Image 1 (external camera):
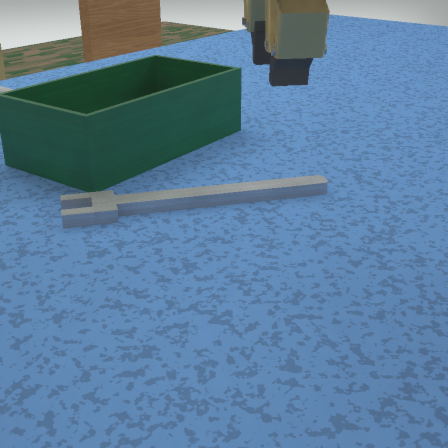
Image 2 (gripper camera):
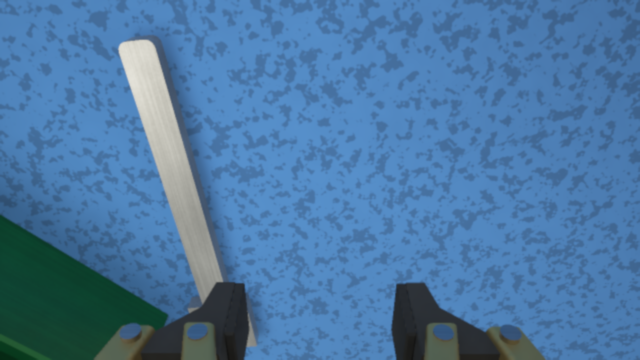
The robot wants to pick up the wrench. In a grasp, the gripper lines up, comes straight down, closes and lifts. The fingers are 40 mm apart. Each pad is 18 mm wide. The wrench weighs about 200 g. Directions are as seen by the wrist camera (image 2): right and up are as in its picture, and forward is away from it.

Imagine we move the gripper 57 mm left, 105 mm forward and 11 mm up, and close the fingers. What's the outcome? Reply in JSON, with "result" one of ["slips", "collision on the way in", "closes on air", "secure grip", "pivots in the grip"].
{"result": "secure grip"}

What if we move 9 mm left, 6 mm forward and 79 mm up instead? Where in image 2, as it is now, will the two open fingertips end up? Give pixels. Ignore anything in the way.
[221, 26] and [359, 26]

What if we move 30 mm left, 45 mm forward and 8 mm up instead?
[187, 250] and [294, 251]

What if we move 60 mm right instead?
[464, 306] and [610, 306]

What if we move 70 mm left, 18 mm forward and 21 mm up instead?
[32, 222] and [160, 222]
